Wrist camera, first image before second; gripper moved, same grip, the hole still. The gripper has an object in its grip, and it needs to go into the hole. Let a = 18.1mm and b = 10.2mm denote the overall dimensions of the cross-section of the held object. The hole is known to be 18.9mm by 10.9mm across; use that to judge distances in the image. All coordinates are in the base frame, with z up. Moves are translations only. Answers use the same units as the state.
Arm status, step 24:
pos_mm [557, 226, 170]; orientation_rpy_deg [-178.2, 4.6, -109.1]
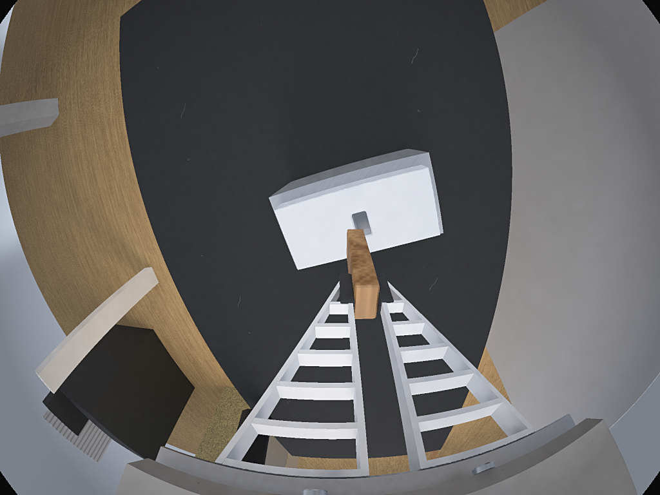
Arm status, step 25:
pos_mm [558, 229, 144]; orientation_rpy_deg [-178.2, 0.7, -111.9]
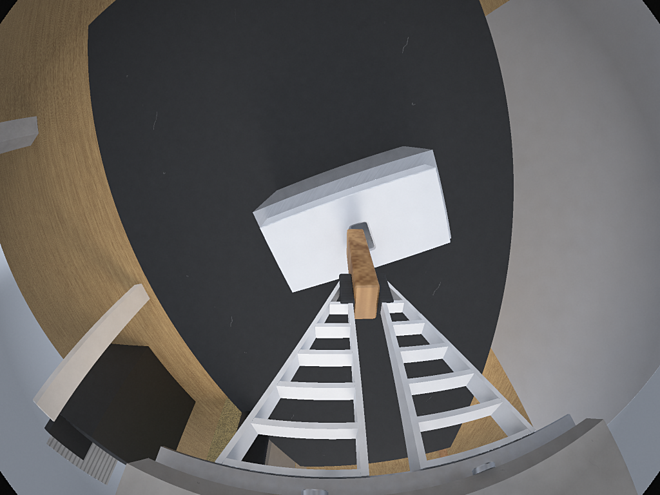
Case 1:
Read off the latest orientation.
[-178.2, 0.7, -111.9]
